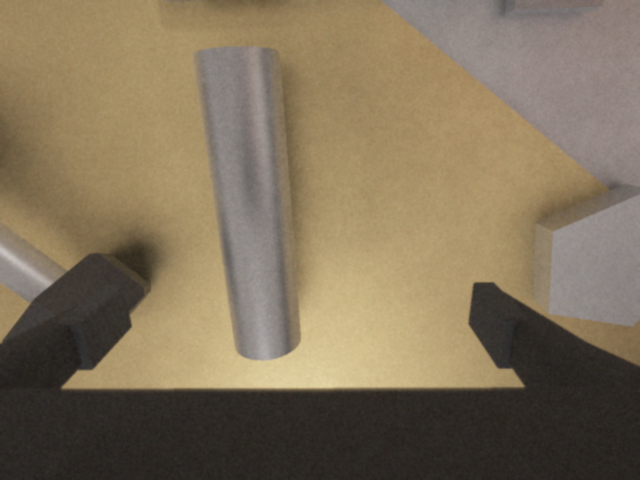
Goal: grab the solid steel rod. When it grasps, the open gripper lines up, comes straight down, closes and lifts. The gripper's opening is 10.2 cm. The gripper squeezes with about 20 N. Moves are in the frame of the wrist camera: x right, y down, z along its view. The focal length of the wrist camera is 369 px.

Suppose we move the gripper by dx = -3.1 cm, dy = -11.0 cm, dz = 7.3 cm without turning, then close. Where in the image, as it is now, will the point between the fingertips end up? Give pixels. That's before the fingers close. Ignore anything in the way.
(244, 57)

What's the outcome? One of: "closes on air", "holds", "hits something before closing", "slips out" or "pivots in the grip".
pivots in the grip
